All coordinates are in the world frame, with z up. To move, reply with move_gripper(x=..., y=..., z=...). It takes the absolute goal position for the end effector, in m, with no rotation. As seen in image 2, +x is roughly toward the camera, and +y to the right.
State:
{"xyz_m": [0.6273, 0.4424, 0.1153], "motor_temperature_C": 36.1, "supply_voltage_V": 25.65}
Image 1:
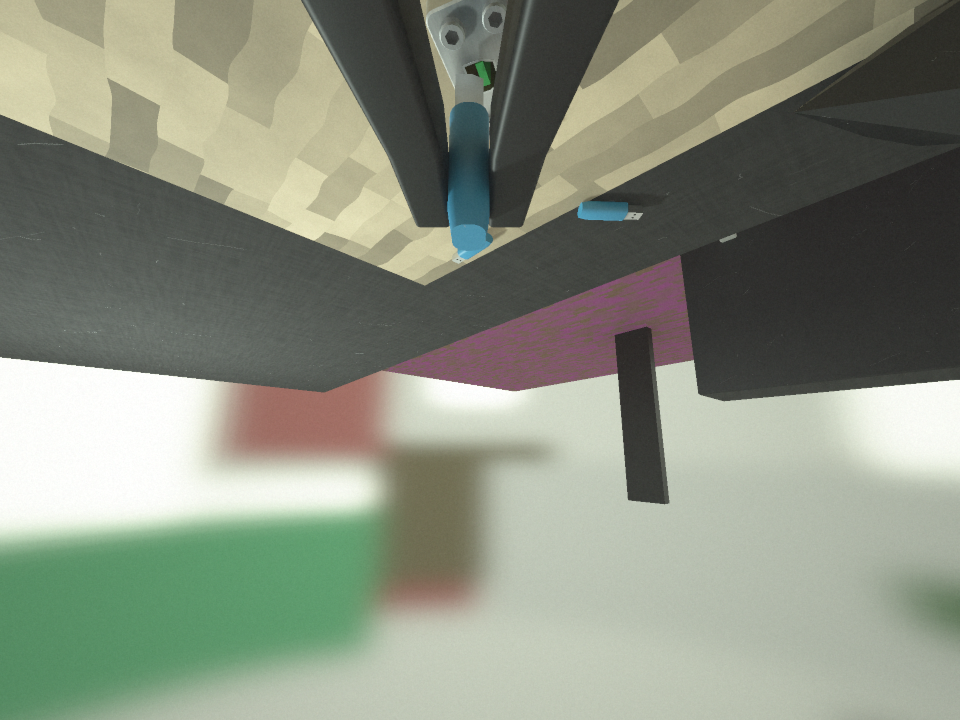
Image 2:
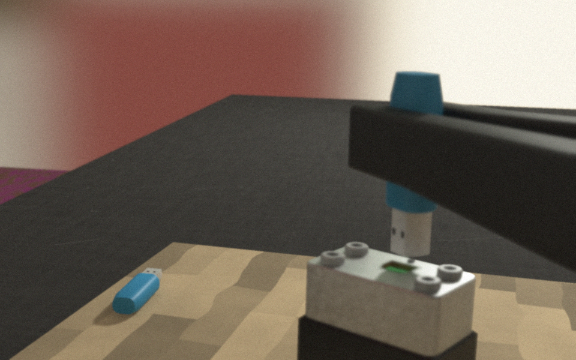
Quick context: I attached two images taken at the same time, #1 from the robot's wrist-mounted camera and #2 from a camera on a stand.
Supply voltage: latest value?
25.65 V
